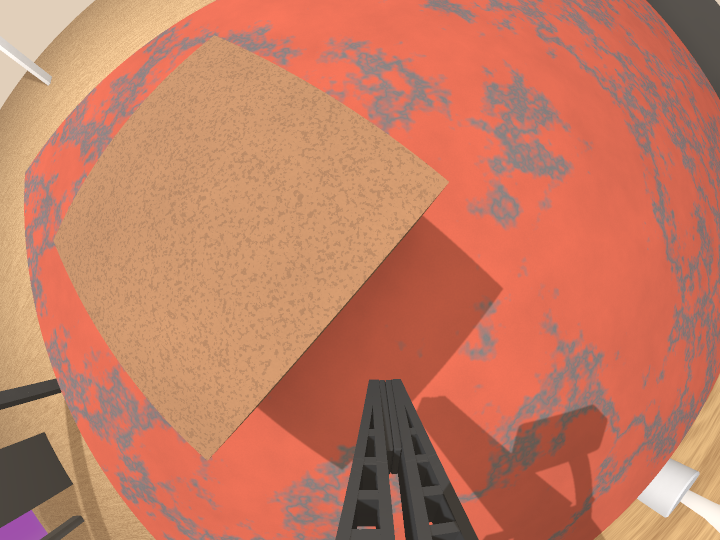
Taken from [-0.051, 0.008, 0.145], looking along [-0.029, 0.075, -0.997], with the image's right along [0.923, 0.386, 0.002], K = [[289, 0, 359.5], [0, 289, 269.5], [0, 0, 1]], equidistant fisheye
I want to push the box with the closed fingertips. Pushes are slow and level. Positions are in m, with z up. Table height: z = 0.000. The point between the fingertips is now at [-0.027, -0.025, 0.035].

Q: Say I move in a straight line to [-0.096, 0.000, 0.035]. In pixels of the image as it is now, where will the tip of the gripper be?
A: [250, 267]

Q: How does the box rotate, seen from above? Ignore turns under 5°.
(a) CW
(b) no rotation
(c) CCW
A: b

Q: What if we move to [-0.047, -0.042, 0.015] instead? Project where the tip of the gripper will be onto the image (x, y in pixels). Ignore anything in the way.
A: [326, 394]

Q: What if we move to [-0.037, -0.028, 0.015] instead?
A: [357, 377]

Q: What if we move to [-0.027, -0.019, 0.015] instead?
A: [385, 368]
